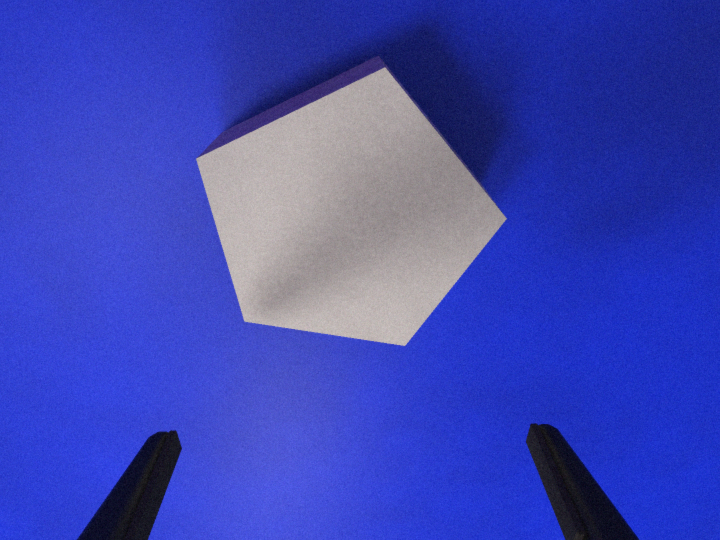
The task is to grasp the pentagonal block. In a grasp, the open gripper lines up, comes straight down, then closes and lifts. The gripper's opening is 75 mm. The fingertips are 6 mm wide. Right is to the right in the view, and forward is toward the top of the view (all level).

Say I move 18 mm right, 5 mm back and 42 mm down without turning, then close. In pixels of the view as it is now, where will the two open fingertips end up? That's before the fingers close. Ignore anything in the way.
(289, 331) and (537, 327)

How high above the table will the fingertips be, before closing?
13 mm

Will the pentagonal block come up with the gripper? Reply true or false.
false

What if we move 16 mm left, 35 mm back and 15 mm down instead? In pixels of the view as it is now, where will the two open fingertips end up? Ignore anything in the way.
(166, 477) and (431, 471)

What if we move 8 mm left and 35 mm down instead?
(191, 335) and (457, 330)

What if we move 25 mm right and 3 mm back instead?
(299, 445) and (638, 438)

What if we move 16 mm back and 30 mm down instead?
(224, 390) and (482, 385)
